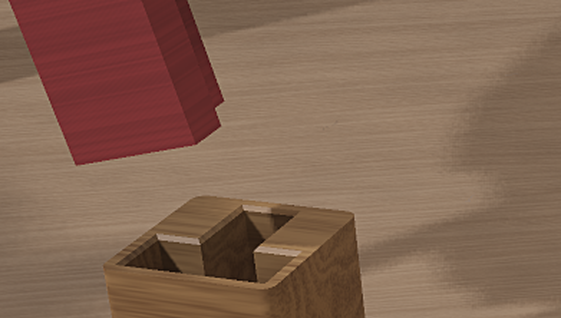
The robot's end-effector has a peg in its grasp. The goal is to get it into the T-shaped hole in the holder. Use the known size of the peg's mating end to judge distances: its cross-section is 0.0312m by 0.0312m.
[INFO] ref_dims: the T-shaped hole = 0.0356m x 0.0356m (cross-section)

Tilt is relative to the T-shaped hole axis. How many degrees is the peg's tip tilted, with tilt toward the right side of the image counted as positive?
11.8°

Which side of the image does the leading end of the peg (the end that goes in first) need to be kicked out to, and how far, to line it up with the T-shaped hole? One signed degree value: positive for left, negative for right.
11.8°

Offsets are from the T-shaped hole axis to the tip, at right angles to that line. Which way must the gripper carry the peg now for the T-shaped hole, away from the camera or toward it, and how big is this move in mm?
Away from the camera, 1.7 mm.

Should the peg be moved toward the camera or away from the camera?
away from the camera

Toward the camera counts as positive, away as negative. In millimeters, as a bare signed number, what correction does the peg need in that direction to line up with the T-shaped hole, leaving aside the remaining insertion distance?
-1.7

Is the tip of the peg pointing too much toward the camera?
Yes

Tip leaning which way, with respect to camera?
Toward the camera.

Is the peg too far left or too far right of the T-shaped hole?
left

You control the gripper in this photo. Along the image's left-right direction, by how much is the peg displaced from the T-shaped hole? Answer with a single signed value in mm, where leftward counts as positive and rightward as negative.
+9.2 mm

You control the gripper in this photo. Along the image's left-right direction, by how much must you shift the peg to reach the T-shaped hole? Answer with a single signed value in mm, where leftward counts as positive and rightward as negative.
-9.2 mm
